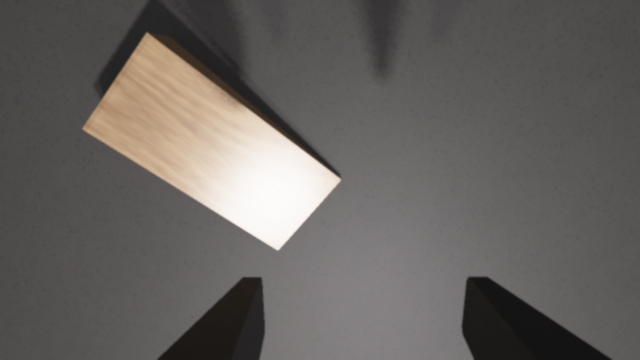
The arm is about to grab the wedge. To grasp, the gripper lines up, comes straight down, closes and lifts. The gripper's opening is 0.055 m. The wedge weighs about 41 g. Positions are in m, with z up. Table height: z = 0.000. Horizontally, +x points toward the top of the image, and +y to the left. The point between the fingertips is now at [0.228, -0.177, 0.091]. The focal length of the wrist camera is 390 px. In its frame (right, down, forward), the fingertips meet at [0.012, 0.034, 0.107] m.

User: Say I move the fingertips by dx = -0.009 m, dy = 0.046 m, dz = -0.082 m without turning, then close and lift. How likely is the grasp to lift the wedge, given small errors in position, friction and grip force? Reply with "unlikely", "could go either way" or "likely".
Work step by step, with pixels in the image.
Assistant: Open fingertips: [195, 221] and [308, 220]
Their height above the table: 0.010 m
Way in: clear.
The fingers overlap it by 0.002 m from their tips.
They meet a corner or a slope.
That's too steep for friction to hold.
Answer: unlikely

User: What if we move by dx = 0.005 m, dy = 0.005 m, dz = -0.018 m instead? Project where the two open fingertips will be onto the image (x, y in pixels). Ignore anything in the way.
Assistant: [254, 256] and [428, 256]

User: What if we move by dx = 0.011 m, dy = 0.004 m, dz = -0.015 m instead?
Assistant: [256, 245] and [437, 244]

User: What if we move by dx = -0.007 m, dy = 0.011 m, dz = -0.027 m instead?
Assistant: [243, 275] and [401, 275]

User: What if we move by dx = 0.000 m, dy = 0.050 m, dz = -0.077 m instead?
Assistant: [182, 207] and [300, 207]

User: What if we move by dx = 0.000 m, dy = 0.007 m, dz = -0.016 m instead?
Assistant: [249, 274] and [424, 274]

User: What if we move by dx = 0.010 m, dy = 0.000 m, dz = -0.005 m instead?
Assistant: [265, 263] and [460, 262]
